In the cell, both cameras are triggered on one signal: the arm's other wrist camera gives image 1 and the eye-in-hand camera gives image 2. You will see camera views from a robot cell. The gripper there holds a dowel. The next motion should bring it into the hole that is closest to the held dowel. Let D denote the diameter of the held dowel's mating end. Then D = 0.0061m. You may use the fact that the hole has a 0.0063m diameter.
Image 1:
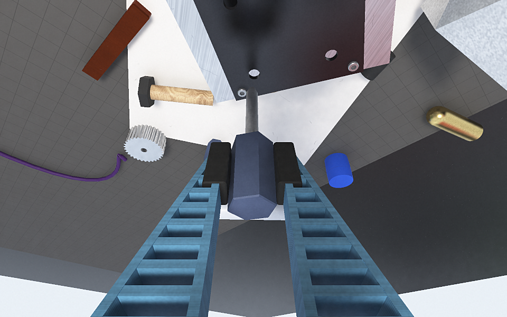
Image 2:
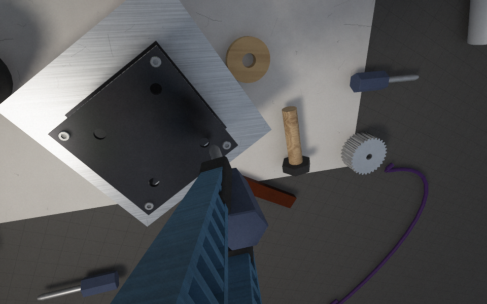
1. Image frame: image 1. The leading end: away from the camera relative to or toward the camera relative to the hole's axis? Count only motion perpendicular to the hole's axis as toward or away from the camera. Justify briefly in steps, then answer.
Image 1: leading end at (251, 89), hole at (254, 74)
Image 2: leading end at (213, 147), hole at (204, 142)
Let g be the gap along the axis, d the offset away from image 1's camera, and s the offset to the right in image 1
s ≈ -1.3 mm
In image 1 it looks 7.9 mm out along the axis: 0.57 g + 0.82 d + 0.01 s = 7.9
In image 2 it looks 3.8 mm across the axis (right is positive): 1.0 d - 0.05 s = 3.8
Solving: g = 8.5 mm, d = 3.7 mm
Final answer: Away
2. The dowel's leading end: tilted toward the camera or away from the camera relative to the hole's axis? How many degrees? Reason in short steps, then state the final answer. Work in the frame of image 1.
Leading end at (251, 89)
50 mm back along its center line: (251, 160)
If it were straight, that would be at (251, 163)
The difference has a component of 2.3 px toward the camera
At about 1.44 px/mm, that's 2.3 / 1.44 = 1.6 mm
Its back end leans asin(1.6 / 50) = 2° that way, so its leading end points away from the camera
Final answer: Away, 2 degrees
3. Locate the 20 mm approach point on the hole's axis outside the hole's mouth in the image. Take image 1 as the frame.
(254, 98)
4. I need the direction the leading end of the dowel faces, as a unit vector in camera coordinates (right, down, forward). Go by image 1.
[0.00, -0.76, 0.65]
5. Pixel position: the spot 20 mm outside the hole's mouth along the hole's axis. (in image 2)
(210, 157)
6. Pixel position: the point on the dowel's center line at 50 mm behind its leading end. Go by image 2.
(230, 195)
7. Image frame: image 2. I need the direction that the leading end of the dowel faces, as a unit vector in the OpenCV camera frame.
[-0.24, -0.42, 0.88]
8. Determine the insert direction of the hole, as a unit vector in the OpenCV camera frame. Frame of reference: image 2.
[-0.27, -0.40, 0.88]
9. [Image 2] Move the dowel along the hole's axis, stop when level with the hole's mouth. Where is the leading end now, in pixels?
(210, 142)
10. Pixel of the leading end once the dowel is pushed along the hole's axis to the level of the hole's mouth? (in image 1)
(251, 80)
